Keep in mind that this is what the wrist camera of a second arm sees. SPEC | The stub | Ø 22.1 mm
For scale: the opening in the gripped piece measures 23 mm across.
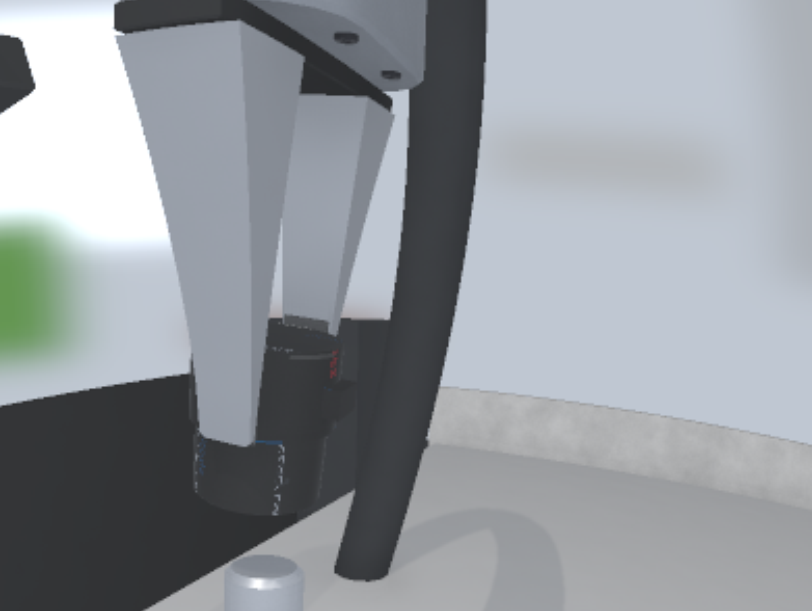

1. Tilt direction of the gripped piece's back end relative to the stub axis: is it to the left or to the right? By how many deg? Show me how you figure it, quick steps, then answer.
Bottom at [256, 487]
30 mm back along its center line: [265, 377]
If it were straight, that would be at [254, 373]
The difference has a component of 10.1 px to the right
At about 4.0 px/mm, that's 10.1 / 4.0 = 2.5 mm
Its back end leans asin(2.5 / 30) = 5° that way, so its bottom points to the left
So: Right, 5 degrees
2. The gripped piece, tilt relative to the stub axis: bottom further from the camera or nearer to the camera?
Further
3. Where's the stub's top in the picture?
[264, 566]
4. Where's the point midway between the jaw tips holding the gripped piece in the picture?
[267, 417]
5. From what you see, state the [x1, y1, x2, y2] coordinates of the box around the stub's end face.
[231, 554, 297, 578]
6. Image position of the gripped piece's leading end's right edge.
[319, 492]
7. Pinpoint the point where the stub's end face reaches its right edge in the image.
[297, 566]
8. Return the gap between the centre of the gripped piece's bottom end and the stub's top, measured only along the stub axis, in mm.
21.7 mm
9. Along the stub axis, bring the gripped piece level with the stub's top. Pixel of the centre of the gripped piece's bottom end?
[256, 564]
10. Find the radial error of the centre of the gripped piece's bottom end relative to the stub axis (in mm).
2.5 mm
